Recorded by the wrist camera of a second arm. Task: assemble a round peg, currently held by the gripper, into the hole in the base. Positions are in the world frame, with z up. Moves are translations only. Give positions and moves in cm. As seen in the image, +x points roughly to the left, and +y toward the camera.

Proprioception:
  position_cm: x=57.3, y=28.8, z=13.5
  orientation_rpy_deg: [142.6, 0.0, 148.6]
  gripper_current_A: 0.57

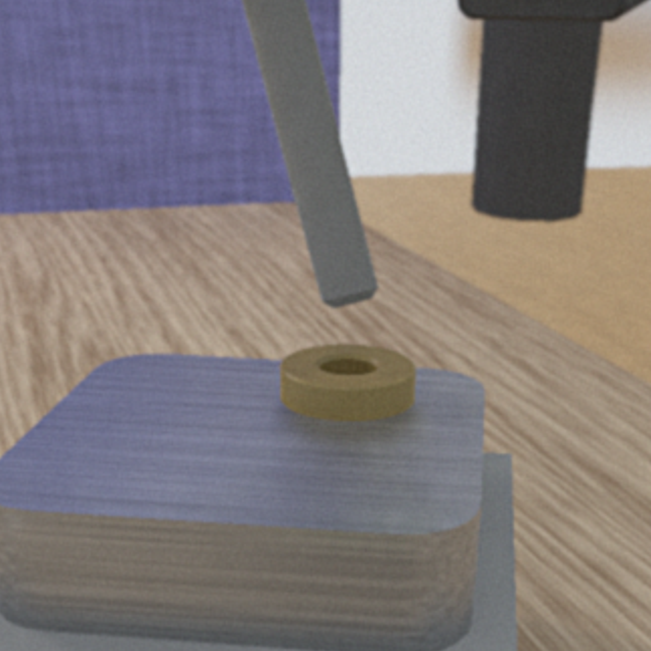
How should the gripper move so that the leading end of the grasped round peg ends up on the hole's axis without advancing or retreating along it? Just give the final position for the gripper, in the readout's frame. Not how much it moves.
x=57.4, y=28.9, z=13.5

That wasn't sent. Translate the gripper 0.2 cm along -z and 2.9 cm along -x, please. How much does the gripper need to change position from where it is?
x=-2.9, y=0.0, z=-0.2
